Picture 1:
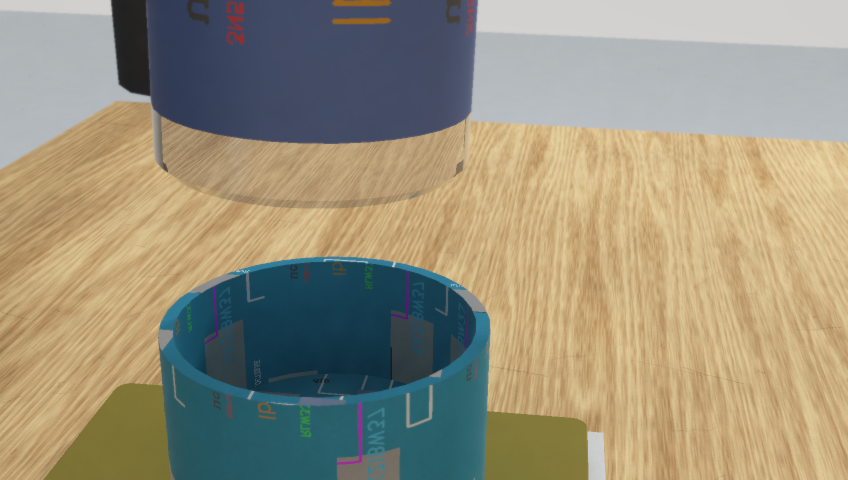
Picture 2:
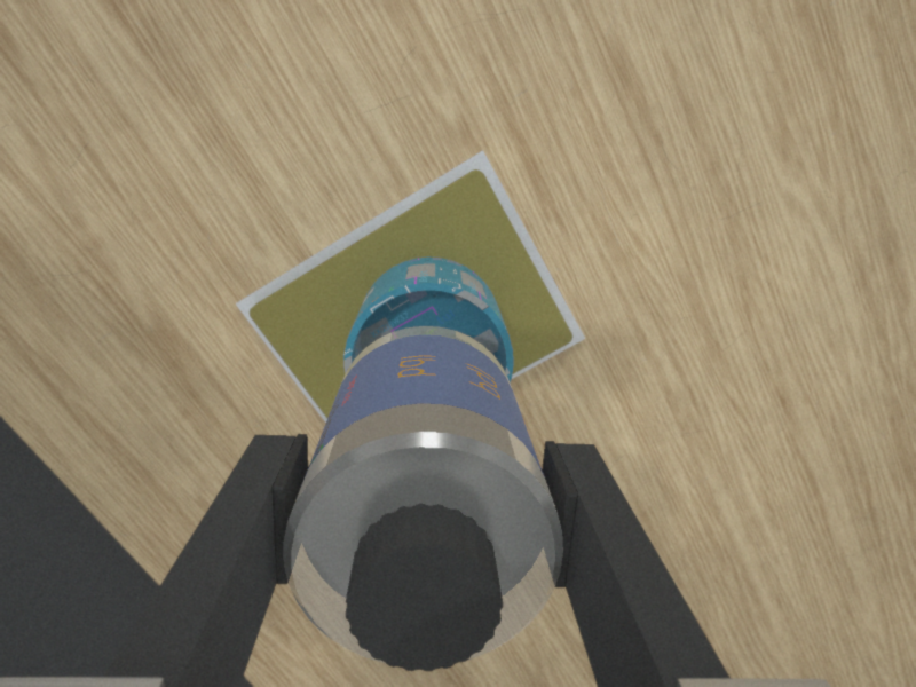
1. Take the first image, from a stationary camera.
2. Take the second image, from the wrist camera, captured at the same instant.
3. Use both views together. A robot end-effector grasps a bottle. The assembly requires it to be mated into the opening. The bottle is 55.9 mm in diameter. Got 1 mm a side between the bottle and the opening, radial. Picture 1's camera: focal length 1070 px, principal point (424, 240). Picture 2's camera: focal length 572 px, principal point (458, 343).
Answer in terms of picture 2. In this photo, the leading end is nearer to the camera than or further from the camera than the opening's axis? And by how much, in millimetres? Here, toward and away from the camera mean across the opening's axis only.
2 mm further
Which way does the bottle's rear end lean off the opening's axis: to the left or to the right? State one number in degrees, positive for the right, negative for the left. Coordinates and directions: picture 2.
1
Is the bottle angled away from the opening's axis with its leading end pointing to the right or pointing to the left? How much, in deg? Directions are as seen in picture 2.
1 deg left
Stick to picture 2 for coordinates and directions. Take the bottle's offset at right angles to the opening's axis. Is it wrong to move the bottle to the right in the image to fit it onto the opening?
No
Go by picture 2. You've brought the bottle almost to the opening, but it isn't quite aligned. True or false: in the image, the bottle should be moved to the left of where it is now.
False
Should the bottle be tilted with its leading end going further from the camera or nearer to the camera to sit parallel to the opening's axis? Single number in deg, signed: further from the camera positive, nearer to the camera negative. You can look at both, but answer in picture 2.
-2
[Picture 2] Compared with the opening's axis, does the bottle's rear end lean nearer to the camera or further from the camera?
nearer
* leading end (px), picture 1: (313, 161)
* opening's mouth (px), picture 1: (326, 320)
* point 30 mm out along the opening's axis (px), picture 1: (323, 172)
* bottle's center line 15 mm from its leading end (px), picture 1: (314, 79)
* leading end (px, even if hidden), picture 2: (426, 407)
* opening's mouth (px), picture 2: (429, 365)
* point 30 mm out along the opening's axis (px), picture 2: (428, 399)
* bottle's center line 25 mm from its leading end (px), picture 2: (425, 444)
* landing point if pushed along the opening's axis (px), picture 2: (427, 369)
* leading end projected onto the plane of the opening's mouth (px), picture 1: (317, 322)
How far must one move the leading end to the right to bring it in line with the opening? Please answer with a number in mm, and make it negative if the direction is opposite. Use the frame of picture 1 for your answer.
2
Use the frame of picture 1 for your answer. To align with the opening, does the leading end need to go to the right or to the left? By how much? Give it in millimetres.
2 mm right
